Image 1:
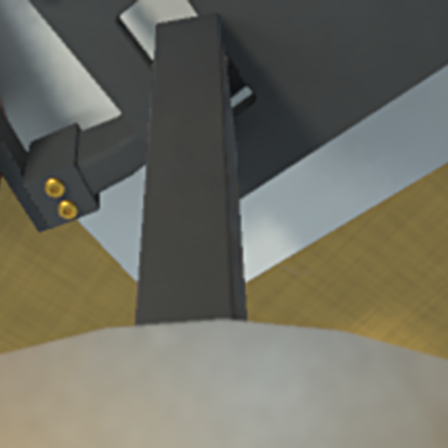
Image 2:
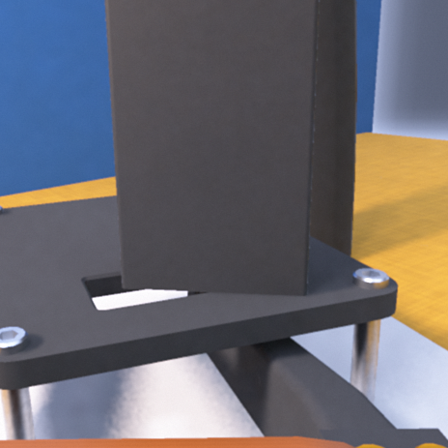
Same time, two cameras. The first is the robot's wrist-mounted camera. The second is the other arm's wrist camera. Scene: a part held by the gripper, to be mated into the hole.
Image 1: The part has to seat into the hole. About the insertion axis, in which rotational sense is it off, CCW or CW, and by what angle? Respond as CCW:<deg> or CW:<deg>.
CW:28

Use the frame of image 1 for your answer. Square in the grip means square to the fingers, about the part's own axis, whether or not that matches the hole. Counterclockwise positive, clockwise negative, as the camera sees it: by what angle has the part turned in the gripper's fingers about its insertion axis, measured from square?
10°

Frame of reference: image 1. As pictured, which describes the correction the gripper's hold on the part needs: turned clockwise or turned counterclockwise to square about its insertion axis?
It needs to be turned clockwise.

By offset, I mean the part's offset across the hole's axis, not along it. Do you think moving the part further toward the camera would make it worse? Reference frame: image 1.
No

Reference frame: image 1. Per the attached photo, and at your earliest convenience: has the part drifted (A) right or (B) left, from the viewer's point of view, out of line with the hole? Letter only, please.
A
